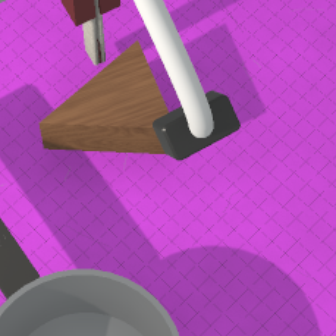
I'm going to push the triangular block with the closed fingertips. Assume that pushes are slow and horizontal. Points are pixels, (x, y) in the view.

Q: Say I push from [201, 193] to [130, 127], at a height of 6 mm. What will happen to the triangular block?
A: It slides, and turns counterclockwise by about 30° (seen from above).
